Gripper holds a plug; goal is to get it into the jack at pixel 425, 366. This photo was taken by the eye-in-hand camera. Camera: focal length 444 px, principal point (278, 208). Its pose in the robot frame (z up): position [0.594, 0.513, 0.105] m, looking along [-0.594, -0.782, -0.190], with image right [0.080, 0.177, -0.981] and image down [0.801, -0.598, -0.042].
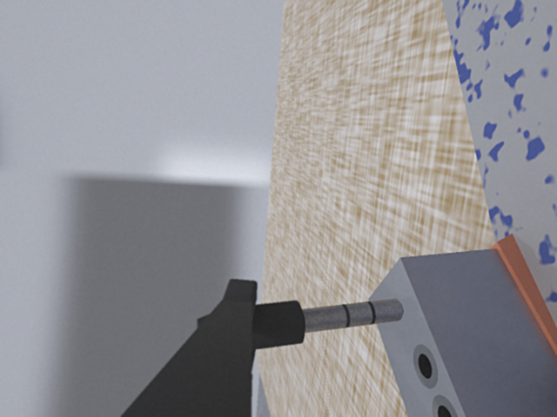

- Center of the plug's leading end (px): (399, 309)
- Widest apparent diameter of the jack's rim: 26 px
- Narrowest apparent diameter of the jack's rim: 12 px
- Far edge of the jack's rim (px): (418, 366)
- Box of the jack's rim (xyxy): [418, 353, 432, 378]
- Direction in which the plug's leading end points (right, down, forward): [0.97, -0.05, 0.25]
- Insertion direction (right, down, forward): [0.96, -0.06, 0.26]
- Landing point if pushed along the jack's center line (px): (418, 306)
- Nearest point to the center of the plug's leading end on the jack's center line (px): (405, 369)

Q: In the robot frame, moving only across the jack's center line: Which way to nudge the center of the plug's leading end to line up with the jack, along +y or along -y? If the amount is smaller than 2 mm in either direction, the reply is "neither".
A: -y

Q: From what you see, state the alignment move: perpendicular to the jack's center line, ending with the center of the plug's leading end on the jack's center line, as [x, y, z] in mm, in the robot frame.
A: [14.2, -8.6, -1.7]

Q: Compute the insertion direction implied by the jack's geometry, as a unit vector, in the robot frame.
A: [-0.12, 0.00, -0.99]

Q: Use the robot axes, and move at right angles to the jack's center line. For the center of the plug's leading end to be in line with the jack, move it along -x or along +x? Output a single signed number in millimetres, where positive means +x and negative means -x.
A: 14.2

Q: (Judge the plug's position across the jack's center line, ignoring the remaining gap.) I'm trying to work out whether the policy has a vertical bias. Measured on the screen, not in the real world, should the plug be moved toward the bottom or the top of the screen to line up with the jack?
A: Bottom

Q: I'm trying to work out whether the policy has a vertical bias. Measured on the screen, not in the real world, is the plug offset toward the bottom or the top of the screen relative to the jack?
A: Top

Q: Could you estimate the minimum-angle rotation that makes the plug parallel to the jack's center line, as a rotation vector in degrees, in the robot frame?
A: [0, 0, 0]
